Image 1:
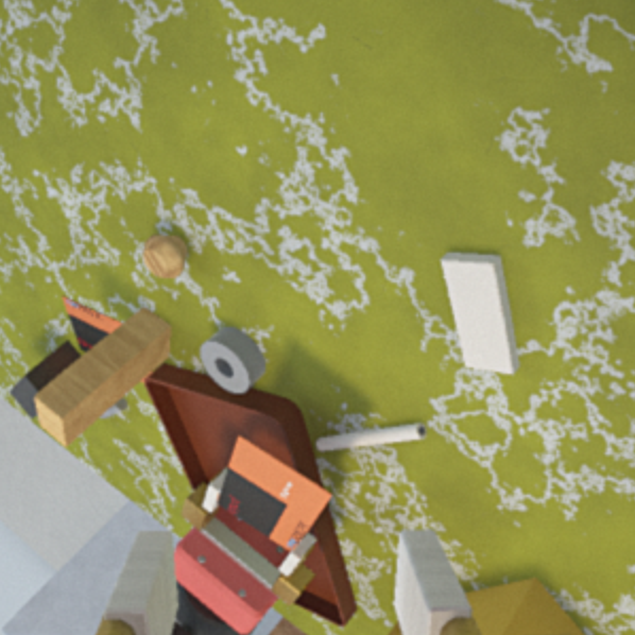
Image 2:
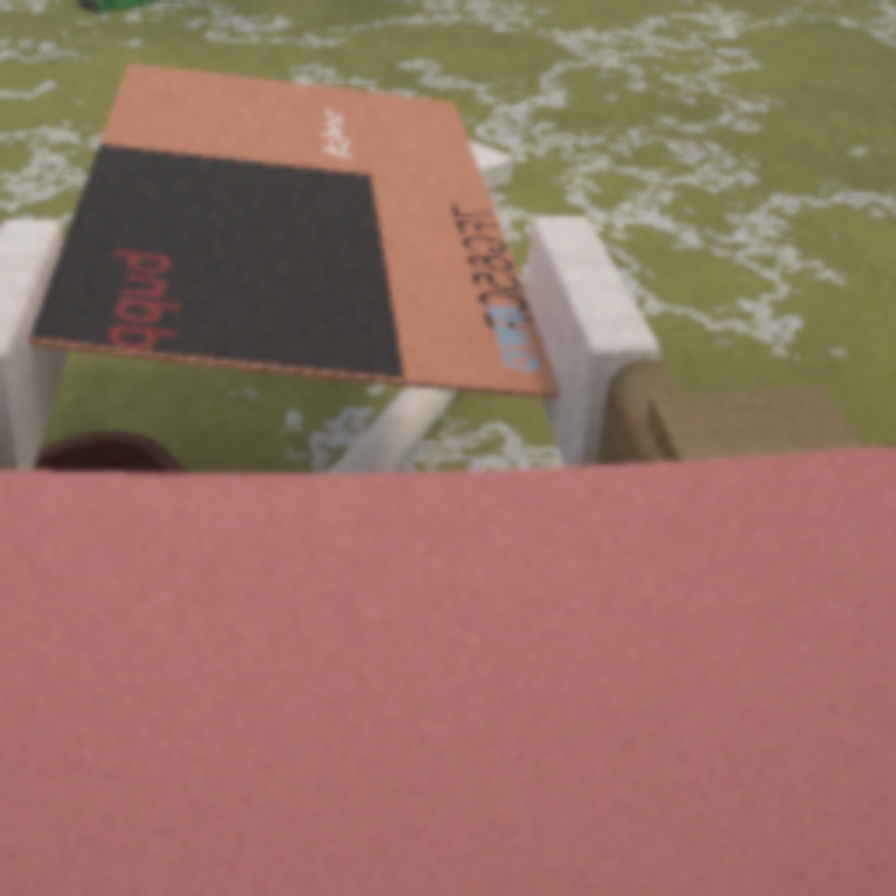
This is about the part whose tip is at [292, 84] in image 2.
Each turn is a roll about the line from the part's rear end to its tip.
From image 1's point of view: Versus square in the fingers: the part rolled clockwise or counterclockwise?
Counterclockwise
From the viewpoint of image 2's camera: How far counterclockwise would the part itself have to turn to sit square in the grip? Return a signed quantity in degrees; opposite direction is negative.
7
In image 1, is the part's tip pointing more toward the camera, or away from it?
Toward
